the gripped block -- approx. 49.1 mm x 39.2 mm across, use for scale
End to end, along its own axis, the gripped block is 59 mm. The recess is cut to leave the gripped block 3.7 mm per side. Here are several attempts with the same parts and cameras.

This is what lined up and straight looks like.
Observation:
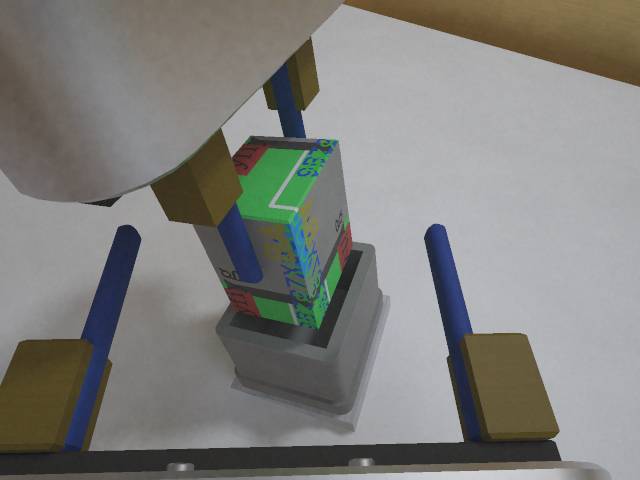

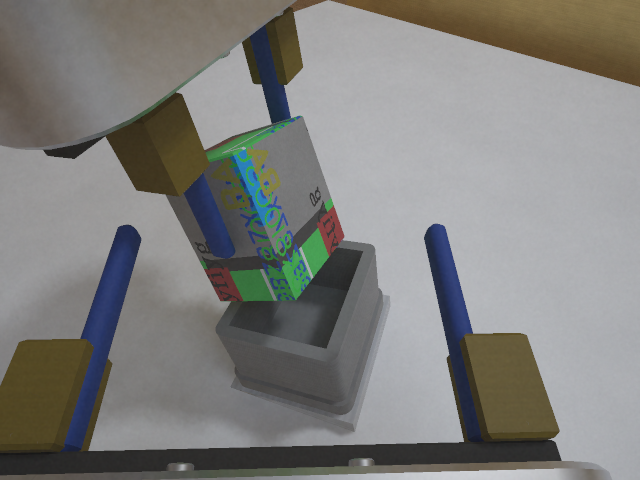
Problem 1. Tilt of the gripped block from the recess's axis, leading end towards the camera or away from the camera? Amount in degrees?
towards, 21 degrees
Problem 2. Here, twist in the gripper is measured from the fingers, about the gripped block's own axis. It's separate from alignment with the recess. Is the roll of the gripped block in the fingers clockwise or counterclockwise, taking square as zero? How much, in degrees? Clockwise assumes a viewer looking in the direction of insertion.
counterclockwise, 2 degrees
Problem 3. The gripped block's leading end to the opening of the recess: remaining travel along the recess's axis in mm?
13.9 mm

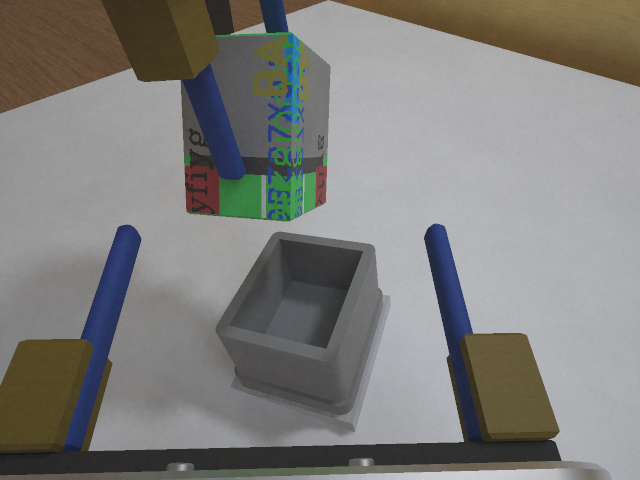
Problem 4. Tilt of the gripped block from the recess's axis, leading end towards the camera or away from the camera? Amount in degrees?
towards, 28 degrees
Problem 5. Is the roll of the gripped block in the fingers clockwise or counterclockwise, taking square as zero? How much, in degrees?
clockwise, 1 degree
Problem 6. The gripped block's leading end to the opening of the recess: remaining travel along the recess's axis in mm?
45.1 mm

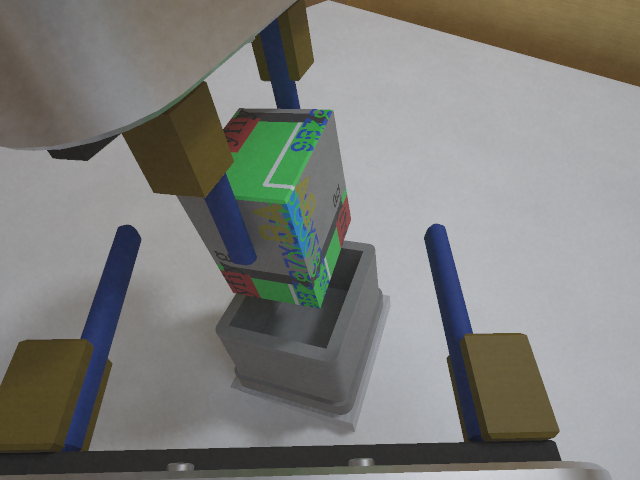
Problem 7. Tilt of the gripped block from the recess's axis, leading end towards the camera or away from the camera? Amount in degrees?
away, 4 degrees
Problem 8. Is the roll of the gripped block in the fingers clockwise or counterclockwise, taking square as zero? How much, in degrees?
0 degrees
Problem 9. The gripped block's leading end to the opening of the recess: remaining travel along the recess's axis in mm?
17.4 mm

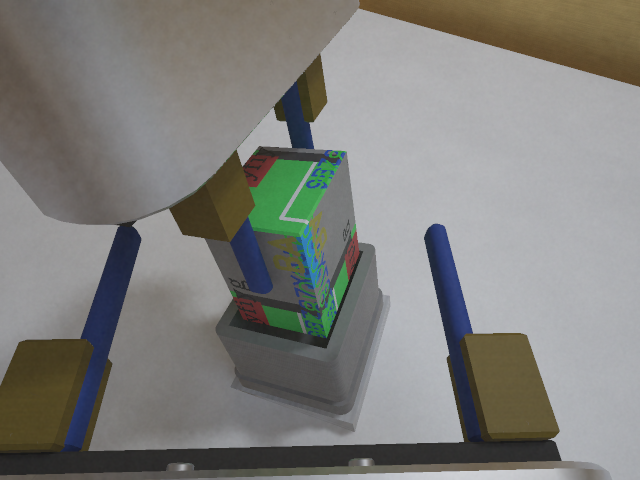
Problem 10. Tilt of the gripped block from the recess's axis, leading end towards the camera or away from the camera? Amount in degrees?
0 degrees
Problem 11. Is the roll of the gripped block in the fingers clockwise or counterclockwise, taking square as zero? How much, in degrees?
0 degrees
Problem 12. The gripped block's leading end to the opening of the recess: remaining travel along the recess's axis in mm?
1.5 mm

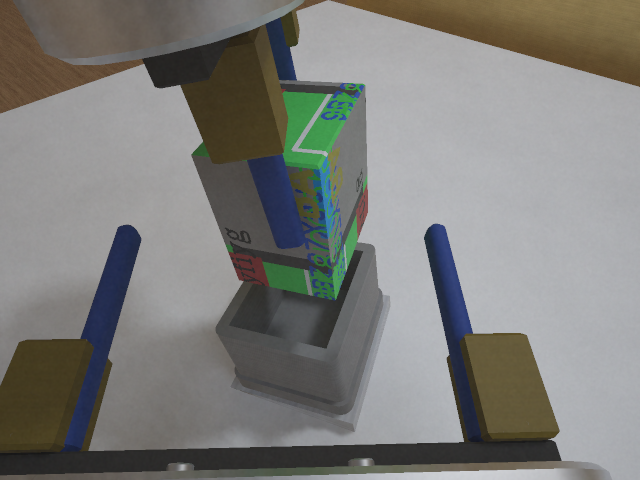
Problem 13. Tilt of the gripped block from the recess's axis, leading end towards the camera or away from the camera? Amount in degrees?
away, 2 degrees
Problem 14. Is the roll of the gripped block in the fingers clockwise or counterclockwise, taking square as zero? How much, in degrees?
clockwise, 19 degrees
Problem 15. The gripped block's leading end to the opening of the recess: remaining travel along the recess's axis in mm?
28.9 mm

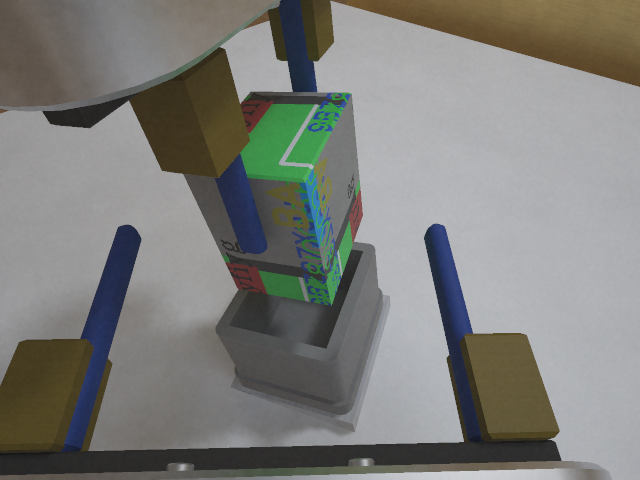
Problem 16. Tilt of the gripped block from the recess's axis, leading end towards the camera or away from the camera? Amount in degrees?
away, 2 degrees
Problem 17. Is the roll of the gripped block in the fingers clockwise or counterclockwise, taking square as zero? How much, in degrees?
counterclockwise, 2 degrees
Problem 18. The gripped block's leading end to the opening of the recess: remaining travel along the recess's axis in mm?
25.2 mm

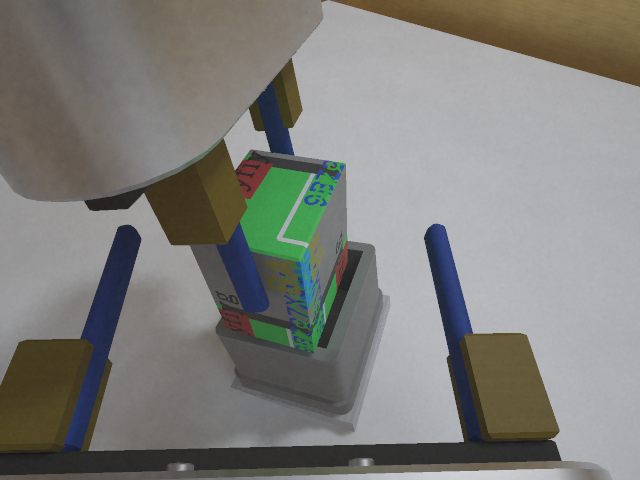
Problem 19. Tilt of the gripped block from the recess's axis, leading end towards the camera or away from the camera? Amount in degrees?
away, 5 degrees
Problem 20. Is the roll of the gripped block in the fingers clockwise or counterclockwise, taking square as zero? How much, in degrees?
clockwise, 8 degrees
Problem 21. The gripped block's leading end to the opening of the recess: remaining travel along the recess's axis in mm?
4.0 mm
